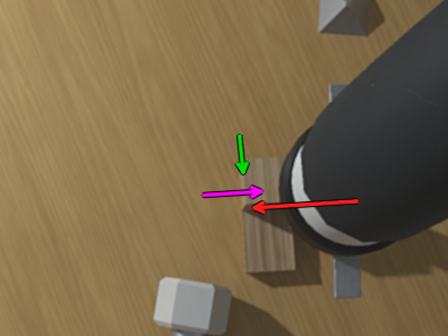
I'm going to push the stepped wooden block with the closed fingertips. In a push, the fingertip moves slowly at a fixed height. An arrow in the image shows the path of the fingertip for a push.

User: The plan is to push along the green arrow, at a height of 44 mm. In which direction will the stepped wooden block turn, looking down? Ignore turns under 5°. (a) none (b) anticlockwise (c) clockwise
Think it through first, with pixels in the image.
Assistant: The push goes from (239, 135) to (243, 172).
In the image, it goes mostly down.
The center of mass is at (266, 199). Projected to the push's height, it's at (269, 196).
The push's line passes left of the center of mass.
Pushing down, left of the center of mass, turns it counterclockwise.
Answer: b
